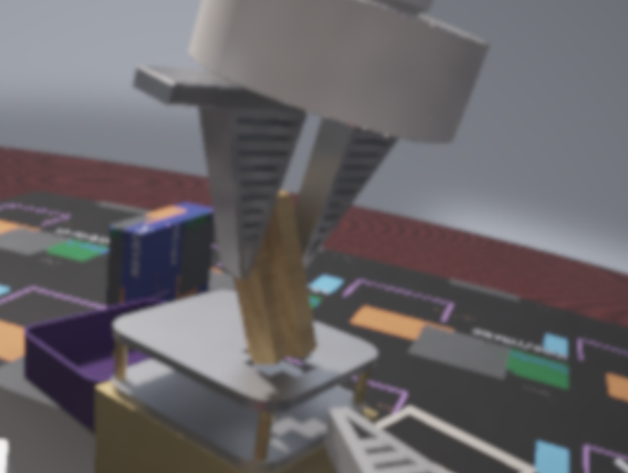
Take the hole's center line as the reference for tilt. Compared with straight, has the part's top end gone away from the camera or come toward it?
Away
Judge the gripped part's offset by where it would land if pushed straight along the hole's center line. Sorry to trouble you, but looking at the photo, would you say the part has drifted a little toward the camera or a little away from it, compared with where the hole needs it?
toward
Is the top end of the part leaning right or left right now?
Left
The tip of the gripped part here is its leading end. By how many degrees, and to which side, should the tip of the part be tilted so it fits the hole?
17.9° to the left
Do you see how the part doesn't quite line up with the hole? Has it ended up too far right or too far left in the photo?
It's ended up too far right.
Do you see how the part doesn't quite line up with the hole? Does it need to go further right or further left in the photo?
It needs to go further left.
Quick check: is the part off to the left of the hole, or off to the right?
It's off to the right.
